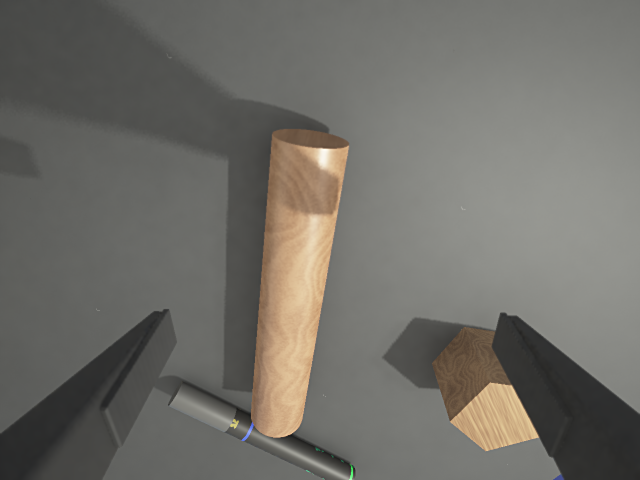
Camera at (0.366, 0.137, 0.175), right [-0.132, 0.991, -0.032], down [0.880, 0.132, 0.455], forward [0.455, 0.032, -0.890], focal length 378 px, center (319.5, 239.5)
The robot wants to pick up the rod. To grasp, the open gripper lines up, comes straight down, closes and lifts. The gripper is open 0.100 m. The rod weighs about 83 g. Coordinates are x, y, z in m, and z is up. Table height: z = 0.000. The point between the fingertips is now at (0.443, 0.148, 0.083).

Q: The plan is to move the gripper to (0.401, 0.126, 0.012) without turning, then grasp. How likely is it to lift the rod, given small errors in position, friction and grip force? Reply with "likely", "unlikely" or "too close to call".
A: likely

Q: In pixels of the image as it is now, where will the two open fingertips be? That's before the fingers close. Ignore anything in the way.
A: (178, 135) and (413, 134)
